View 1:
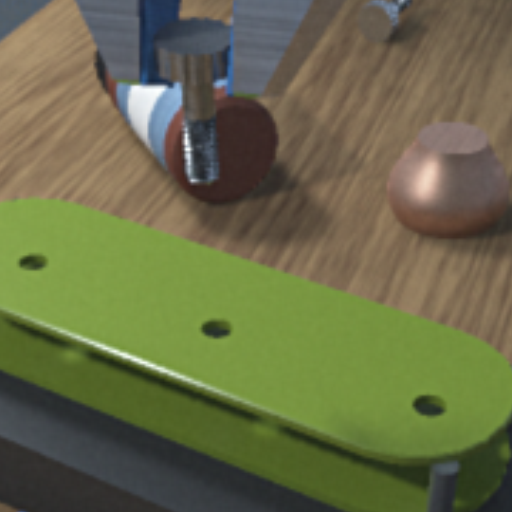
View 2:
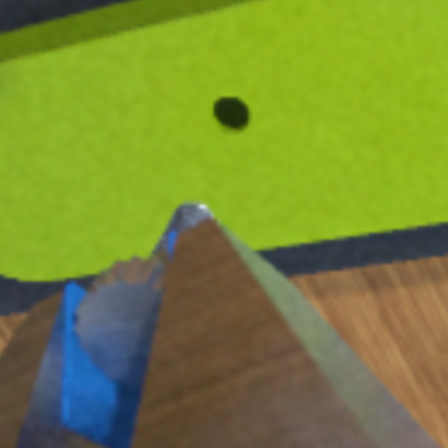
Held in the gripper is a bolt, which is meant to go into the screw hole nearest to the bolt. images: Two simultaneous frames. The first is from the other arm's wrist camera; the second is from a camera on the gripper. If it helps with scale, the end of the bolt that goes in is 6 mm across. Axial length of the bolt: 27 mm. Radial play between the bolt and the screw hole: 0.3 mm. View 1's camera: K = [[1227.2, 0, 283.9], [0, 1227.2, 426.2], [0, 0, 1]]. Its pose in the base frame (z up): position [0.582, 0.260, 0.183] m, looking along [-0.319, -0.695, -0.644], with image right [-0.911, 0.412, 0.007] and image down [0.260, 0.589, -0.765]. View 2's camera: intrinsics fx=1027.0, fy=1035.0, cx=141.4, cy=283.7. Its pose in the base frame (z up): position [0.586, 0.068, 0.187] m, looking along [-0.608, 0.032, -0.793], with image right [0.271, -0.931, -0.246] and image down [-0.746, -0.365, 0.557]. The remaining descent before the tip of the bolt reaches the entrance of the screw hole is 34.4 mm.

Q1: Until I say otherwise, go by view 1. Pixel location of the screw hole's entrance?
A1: (216, 328)

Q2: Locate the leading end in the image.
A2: (203, 175)

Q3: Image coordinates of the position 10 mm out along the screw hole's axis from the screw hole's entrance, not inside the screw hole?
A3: (215, 287)

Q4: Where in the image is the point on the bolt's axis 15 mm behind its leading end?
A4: (198, 101)

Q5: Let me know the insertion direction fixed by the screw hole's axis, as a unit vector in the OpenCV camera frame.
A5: [-0.01, 0.76, 0.64]

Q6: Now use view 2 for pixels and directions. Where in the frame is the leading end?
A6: (194, 221)

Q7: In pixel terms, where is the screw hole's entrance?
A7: (230, 115)

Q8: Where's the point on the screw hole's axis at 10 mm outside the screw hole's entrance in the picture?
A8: (218, 143)

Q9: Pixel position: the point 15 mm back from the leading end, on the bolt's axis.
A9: (164, 279)

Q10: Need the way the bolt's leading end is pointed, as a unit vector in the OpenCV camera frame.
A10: [0.28, -0.51, 0.81]

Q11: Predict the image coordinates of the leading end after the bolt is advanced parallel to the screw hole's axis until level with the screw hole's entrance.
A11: (238, 110)

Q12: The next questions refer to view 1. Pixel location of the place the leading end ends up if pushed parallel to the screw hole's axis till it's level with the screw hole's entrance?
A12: (209, 327)

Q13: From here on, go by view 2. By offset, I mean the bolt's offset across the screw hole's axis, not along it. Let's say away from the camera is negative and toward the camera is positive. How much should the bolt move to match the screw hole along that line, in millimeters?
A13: -1 mm

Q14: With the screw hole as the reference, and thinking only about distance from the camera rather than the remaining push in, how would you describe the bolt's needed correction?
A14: Further from the camera

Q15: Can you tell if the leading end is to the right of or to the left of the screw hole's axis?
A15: right

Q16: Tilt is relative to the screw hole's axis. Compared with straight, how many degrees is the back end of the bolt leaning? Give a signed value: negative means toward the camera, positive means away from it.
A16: -2°

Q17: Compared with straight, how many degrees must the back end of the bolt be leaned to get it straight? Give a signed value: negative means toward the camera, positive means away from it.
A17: +2°
